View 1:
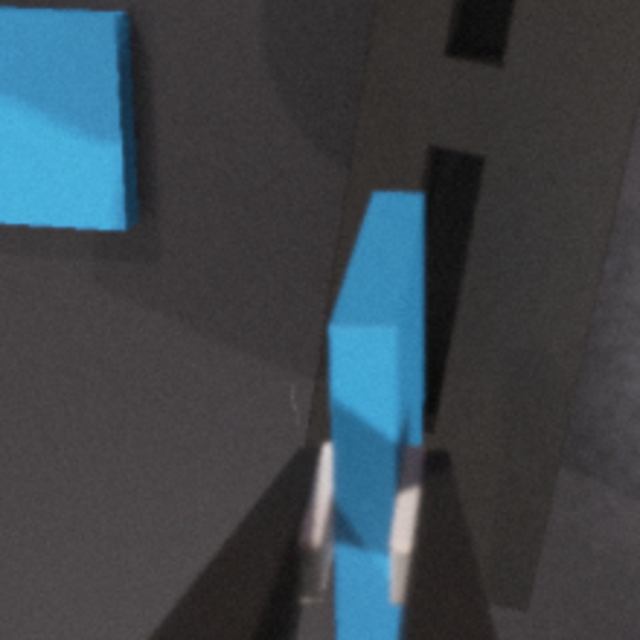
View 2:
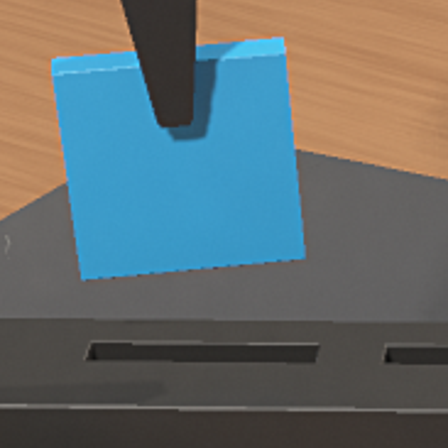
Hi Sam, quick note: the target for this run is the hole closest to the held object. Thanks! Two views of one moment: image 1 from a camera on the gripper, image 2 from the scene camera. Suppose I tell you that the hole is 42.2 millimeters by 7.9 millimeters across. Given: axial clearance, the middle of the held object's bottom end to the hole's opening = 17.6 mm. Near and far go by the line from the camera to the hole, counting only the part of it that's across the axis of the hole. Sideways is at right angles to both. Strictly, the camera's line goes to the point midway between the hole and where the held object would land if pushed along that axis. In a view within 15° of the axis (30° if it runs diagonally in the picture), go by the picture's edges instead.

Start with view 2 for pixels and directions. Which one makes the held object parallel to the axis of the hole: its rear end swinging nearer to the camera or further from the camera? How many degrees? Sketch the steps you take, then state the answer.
Leading end at [193, 261]
20 mm back along its center line: [181, 164]
If it were straight, that would be at [186, 158]
The difference has a component of 4.7 px nearer to the camera
At about 2.11 px/mm, that's 4.7 / 2.11 = 2.2 mm
Its rear end leans asin(2.2 / 20) = 6° that way, so its leading end points further from the camera
Answer: 6 degrees further

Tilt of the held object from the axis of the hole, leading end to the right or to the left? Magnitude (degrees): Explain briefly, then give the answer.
Leading end at [193, 261]
20 mm back along its center line: [181, 164]
If it were straight, that would be at [186, 158]
The difference has a component of 5.3 px to the left
At about 5.65 px/mm, that's 5.3 / 5.65 = 0.9 mm
Its rear end leans asin(0.9 / 20) = 3° that way, so its leading end points to the right
Answer: 3 degrees right

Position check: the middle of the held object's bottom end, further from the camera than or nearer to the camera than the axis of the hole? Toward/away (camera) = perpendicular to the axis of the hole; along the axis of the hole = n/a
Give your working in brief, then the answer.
View 2: leading end at [193, 261], hole at [202, 352]
View 1: leading end at [398, 343], hole at [430, 295]
Let g be the gap along the axis, d the offset away from view 2's camera, and s the offset to the right in view 2
s ≈ -0.5 mm
In view 2 it looks 16.4 mm out along the axis: 0.91 g + 0.43 d = 16.4
In view 1 it looks -0.8 mm across the axis (right is positive): -0.91 d - 0.42 s = -0.8
Solving: g = 17.5 mm, d = 1.1 mm
Answer: further

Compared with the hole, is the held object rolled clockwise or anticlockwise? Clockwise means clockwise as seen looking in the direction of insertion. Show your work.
Across its leading end, its midline runs from [81, 272] to [304, 251]
Matched to the hole, that would run from [82, 263] to [304, 260]
So it's rolled about 9° anticlockwise
Answer: anticlockwise

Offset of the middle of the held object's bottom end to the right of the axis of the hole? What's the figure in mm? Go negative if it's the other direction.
-0.5

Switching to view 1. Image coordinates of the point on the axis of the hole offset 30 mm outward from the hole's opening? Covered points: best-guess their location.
[387, 378]

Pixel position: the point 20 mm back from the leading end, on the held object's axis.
[385, 417]

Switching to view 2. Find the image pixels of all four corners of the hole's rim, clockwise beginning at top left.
[91, 341], [319, 343], [314, 362], [84, 360]

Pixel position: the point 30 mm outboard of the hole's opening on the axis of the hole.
[192, 200]

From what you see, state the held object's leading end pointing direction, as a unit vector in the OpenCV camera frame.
[0.04, 0.81, 0.58]

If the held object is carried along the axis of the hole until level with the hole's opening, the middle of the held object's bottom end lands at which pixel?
[199, 349]

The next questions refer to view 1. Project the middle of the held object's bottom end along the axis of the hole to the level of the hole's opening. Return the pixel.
[422, 298]

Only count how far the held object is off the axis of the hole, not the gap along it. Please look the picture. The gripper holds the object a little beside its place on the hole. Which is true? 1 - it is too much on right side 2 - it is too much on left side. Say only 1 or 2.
2

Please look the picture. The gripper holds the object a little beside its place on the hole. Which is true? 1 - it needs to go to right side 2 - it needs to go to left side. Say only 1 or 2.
1
